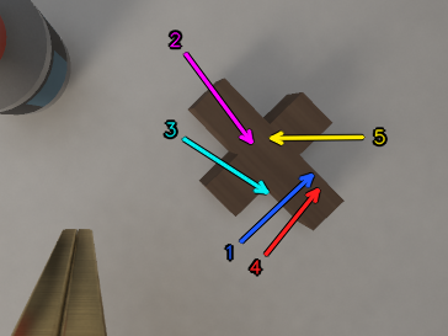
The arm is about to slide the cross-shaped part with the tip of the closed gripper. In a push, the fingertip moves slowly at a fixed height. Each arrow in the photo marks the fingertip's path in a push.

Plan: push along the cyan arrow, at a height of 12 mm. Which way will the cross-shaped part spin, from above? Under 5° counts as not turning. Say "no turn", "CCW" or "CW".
CCW
